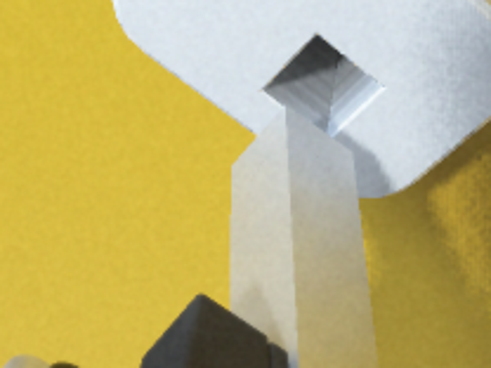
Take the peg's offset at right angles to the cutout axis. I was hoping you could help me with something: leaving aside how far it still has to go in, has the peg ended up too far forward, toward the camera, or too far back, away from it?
back
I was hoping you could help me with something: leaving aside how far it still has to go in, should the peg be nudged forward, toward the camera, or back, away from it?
forward
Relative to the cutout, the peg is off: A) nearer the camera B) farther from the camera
B
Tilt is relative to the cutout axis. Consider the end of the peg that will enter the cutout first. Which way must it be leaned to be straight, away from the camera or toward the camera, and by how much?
Toward the camera, 6°
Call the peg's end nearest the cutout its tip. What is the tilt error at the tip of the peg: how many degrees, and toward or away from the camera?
6° away from the camera
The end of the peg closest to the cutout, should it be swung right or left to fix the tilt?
It should be swung right.
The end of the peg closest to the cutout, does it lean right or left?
It leans left.
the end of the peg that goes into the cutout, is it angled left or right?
left
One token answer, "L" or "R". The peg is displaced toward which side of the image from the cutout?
L
